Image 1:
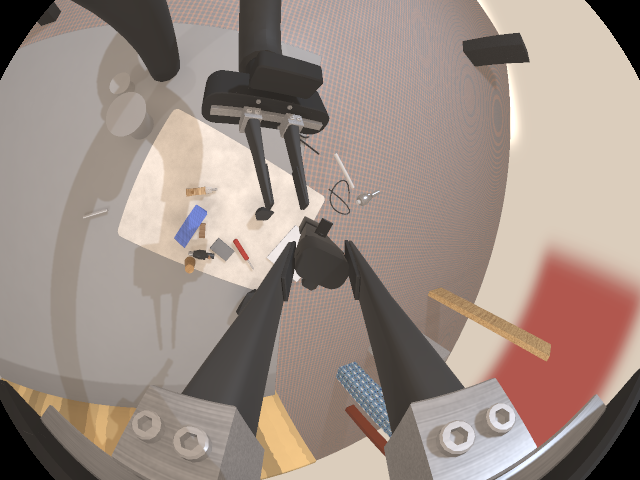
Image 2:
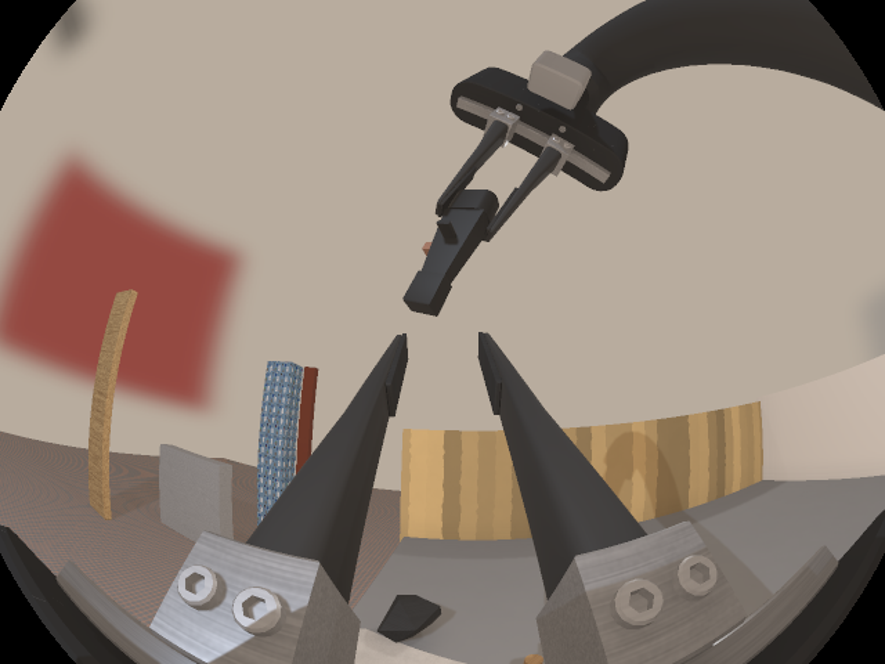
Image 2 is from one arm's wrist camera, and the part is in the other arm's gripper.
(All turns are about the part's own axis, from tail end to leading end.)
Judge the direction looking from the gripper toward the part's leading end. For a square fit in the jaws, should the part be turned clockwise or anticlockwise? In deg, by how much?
Anticlockwise, 30 degrees
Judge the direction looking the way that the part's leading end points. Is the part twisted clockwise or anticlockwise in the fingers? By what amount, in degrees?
Clockwise, 30 degrees
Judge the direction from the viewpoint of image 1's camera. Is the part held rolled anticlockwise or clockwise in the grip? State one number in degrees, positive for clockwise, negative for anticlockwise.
+30
